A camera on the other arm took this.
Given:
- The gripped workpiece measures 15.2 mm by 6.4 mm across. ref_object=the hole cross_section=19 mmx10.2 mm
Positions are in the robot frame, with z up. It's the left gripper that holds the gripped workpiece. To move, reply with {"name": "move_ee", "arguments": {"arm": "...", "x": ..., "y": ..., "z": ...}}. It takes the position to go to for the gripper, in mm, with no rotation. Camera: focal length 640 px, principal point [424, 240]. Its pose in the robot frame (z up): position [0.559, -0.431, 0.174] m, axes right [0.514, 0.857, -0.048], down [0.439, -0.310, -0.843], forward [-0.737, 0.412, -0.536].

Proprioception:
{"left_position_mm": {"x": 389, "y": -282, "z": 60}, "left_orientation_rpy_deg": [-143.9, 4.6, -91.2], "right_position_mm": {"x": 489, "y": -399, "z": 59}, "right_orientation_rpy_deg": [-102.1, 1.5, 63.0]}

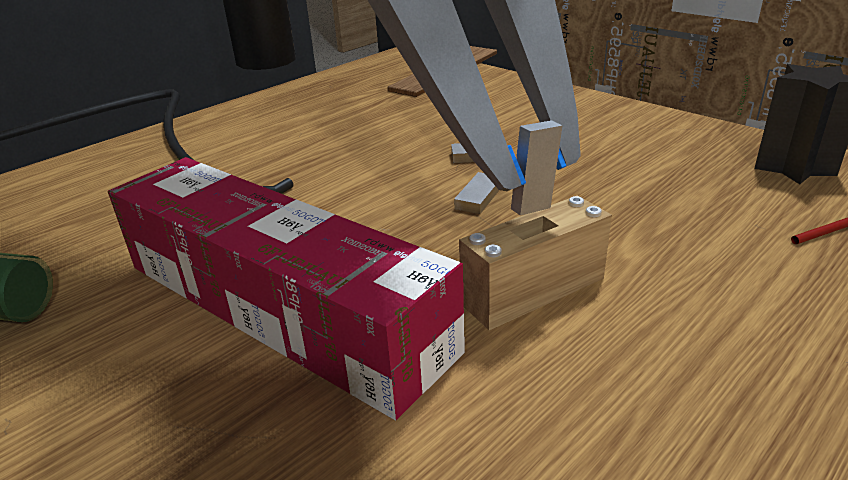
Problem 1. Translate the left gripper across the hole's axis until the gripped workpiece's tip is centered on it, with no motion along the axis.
{"name": "move_ee", "arguments": {"arm": "left", "x": 386, "y": -278, "z": 60}}

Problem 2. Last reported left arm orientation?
[-143.9, 4.6, -91.2]
